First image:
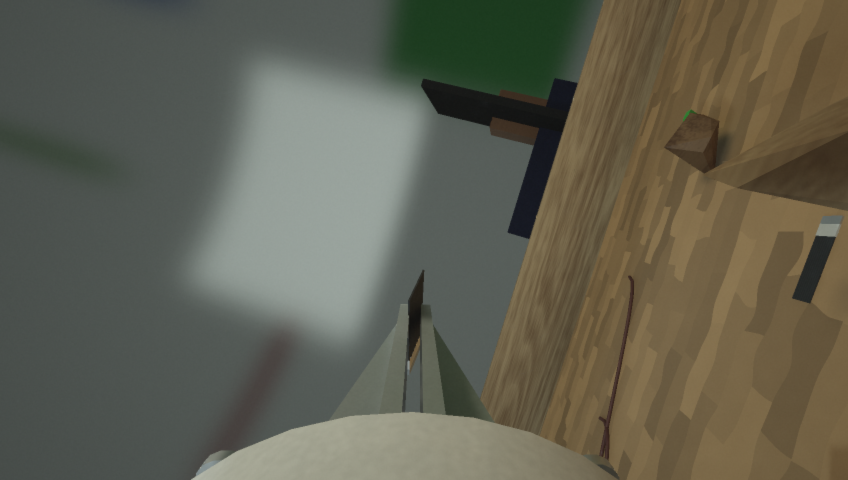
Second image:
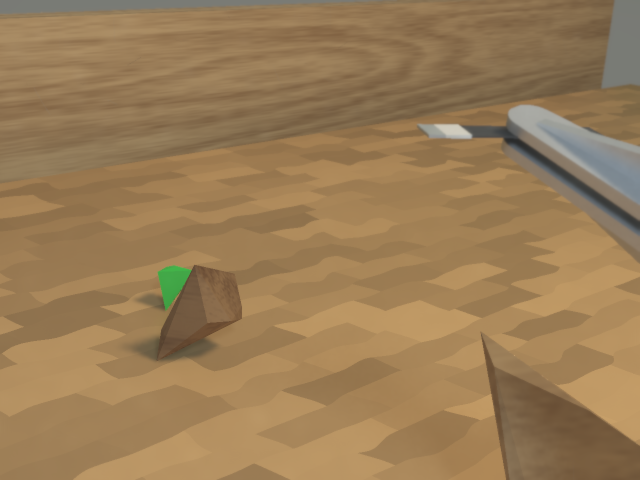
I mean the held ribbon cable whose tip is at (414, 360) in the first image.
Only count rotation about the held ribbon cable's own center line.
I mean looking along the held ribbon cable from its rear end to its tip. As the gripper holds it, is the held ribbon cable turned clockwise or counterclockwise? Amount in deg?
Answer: 19 degrees clockwise
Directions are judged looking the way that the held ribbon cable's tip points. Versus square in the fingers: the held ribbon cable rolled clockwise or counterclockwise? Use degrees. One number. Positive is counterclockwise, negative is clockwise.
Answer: -19
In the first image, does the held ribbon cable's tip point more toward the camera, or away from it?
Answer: Away
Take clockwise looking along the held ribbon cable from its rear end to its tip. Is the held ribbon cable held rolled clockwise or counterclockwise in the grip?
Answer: Clockwise
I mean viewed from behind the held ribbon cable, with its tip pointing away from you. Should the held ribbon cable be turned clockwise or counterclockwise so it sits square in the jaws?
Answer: Counterclockwise
